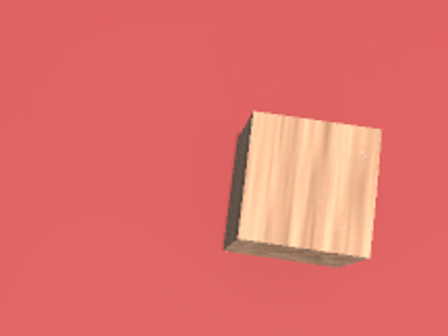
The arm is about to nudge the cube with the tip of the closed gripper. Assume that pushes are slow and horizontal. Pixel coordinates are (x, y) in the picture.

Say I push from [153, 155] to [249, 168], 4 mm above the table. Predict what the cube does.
It slides, and turns clockwise by about 15° (seen from above).
